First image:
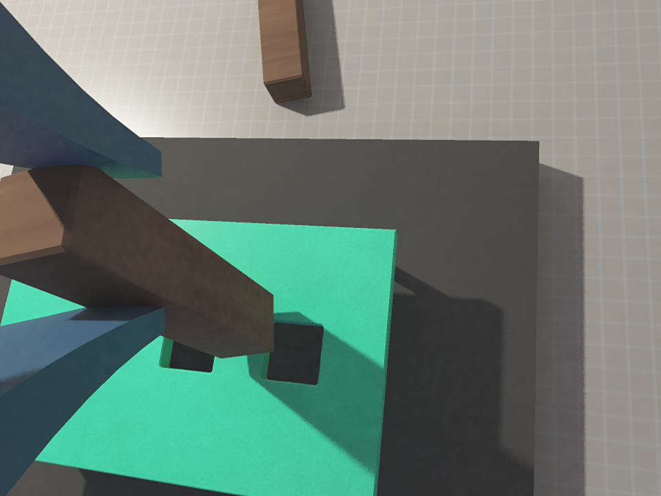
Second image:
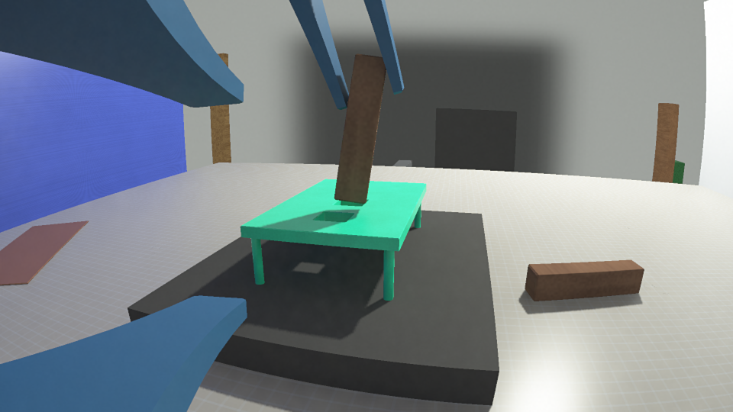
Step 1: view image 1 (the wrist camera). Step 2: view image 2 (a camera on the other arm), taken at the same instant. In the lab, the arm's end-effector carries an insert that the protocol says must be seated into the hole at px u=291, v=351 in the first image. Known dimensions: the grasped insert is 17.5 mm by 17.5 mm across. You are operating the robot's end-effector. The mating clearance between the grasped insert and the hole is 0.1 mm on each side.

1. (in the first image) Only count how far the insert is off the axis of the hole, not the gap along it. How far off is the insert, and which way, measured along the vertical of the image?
3.6 mm toward the top

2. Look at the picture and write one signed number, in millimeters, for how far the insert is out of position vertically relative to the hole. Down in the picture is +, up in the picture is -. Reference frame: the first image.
-3.6 mm

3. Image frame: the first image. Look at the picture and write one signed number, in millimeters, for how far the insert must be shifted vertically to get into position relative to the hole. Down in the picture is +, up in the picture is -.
+3.6 mm

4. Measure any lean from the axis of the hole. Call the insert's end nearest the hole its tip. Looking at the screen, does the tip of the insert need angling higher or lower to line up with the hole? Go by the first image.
Higher

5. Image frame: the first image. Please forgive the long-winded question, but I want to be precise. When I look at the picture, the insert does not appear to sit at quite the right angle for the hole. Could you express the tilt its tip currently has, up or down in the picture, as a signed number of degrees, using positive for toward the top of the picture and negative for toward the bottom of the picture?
-6°

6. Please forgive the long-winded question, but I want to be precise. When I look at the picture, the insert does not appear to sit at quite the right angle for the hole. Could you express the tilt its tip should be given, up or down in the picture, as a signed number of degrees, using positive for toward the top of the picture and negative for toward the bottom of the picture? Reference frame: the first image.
+6°

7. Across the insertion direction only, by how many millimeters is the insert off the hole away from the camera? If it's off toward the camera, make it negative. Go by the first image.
+13.4 mm

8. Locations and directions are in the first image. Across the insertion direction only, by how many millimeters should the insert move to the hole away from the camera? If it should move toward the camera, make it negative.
-13.4 mm

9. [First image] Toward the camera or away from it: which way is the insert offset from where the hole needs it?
Away

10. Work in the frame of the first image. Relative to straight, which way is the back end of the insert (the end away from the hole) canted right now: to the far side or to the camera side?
Far side

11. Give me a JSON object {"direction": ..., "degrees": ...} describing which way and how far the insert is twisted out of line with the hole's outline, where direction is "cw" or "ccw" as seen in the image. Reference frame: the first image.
{"direction": "ccw", "degrees": 12}

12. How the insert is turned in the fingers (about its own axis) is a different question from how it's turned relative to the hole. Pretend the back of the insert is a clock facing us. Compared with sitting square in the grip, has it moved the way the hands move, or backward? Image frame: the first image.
It has moved backward, 11°.

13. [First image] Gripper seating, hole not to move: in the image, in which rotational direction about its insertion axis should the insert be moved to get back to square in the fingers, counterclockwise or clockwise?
Clockwise
